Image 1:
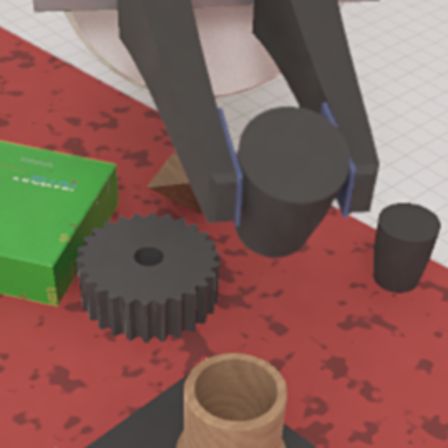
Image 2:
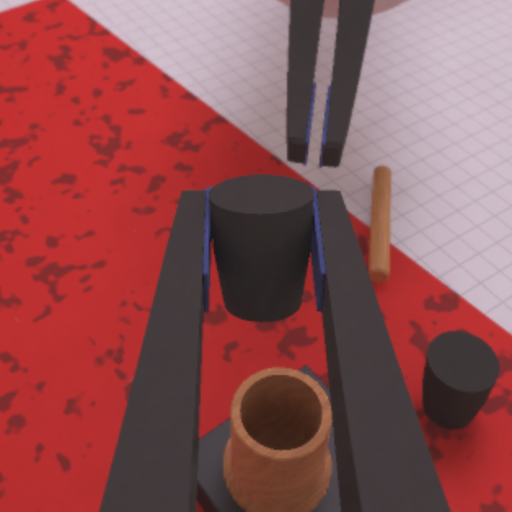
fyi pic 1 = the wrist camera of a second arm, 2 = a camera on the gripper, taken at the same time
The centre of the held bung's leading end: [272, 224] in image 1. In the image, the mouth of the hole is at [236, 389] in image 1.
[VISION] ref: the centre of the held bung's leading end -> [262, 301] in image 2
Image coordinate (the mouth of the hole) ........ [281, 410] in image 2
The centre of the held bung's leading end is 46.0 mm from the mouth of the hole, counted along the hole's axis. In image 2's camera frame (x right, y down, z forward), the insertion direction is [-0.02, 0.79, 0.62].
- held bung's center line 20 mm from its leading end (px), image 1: [290, 165]
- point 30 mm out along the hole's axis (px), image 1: [242, 295]
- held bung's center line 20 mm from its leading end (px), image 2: [261, 210]
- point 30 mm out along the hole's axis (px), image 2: [286, 335]
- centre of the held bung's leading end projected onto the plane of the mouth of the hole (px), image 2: [258, 423]
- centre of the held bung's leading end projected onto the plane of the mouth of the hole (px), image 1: [256, 377]
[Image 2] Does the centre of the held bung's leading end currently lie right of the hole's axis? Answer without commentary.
no
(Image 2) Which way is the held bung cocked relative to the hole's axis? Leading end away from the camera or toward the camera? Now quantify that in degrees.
toward, 21°
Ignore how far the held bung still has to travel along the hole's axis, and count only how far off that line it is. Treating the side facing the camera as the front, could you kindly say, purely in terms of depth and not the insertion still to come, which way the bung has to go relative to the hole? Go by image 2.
Toward the back
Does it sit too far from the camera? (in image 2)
No.
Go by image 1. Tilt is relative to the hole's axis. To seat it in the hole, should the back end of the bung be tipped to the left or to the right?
left
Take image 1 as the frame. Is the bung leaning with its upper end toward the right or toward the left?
Its upper end is leaning toward the right.
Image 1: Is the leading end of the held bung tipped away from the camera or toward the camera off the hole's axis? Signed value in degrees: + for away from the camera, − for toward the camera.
+20
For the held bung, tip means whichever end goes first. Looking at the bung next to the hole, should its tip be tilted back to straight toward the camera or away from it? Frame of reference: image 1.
Its tip should be tilted back toward the camera.
